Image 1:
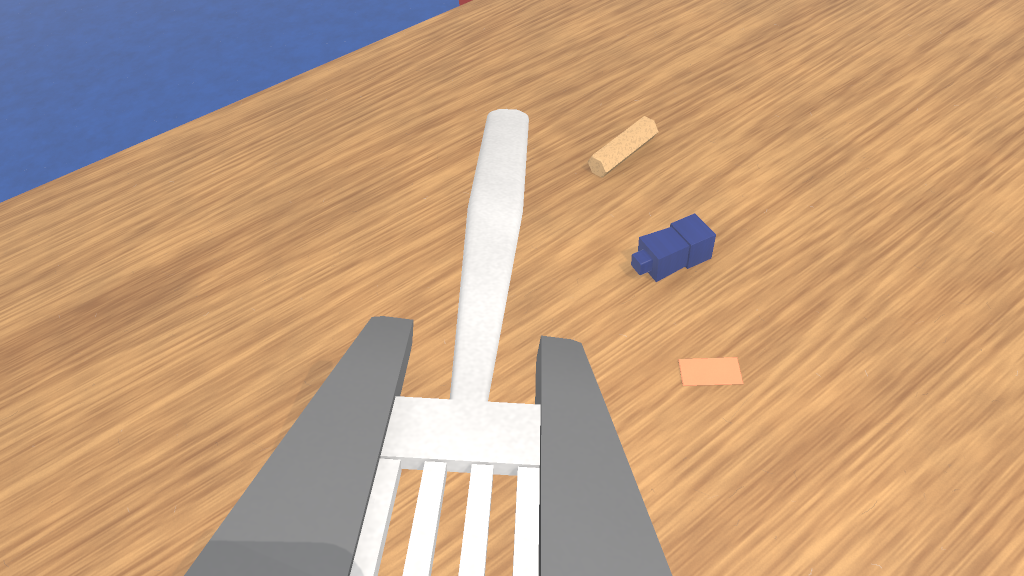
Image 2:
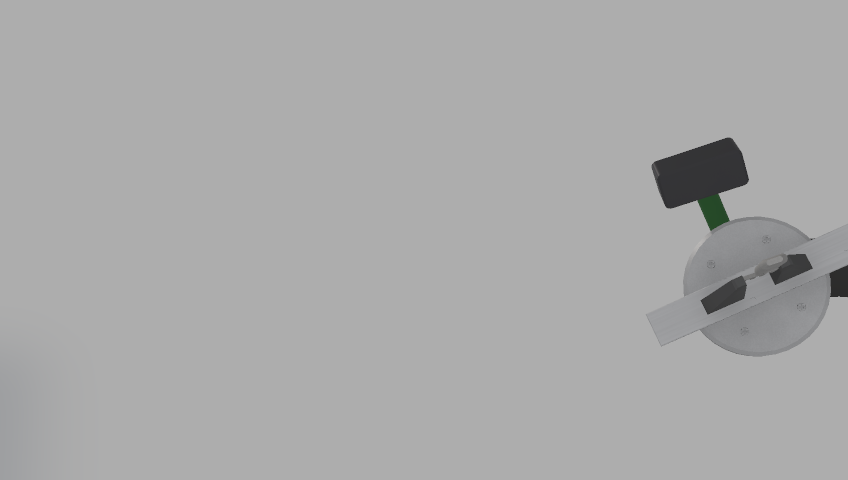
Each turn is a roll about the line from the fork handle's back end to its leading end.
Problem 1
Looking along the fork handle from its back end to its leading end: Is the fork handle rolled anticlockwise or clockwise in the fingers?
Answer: anticlockwise

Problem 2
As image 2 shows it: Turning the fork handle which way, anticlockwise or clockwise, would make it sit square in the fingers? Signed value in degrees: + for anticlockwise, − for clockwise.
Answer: 5

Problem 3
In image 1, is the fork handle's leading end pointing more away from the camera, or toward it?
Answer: away

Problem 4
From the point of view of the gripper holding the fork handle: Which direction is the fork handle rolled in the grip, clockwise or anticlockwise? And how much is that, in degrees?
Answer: anticlockwise, 5°

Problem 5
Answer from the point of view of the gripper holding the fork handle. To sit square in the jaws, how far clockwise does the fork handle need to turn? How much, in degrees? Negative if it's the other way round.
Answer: 5
